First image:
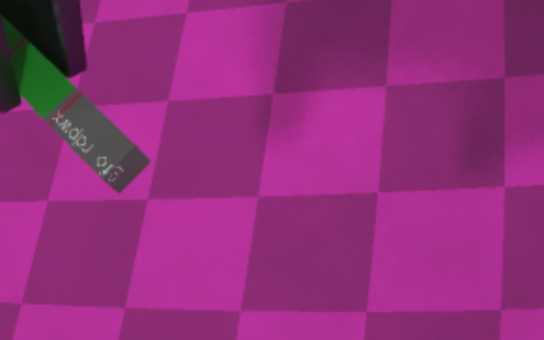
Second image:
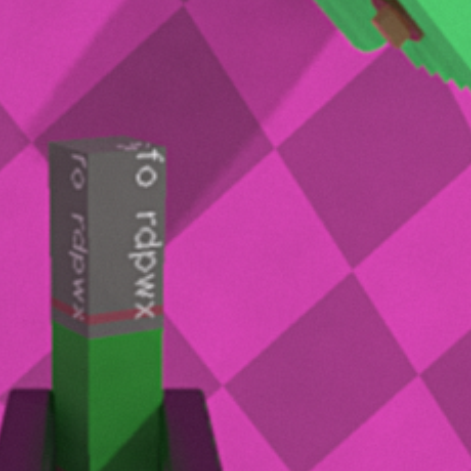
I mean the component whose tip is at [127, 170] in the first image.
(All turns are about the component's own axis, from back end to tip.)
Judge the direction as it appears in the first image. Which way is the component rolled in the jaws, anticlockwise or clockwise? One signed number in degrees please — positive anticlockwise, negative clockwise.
28
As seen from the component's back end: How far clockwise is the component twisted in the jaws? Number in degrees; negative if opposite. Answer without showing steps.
28
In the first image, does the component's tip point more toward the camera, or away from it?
Toward
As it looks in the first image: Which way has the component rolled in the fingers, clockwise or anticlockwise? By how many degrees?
28° anticlockwise
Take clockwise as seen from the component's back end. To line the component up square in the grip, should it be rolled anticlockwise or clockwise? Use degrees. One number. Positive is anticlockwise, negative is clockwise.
28
